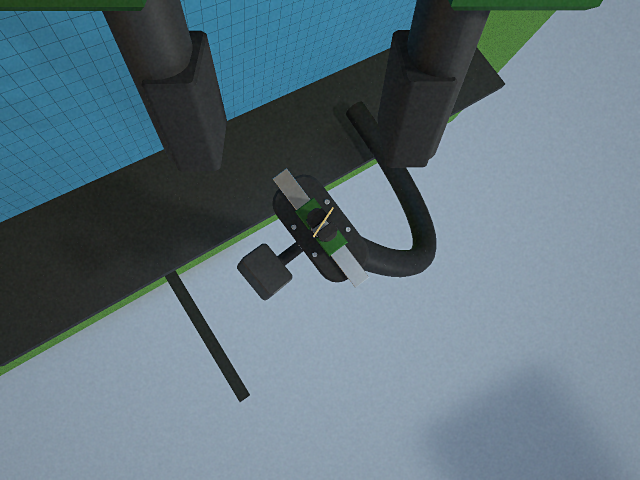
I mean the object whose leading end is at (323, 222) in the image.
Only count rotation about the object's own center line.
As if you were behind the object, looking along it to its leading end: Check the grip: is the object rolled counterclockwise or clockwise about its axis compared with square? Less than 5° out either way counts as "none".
Clockwise
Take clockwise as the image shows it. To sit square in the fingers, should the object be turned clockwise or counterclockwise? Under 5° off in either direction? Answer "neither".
Clockwise
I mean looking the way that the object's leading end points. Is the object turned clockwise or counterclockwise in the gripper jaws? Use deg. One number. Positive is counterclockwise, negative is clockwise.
-19
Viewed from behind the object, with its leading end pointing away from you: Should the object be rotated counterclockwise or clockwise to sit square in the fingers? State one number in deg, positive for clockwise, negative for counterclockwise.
-19
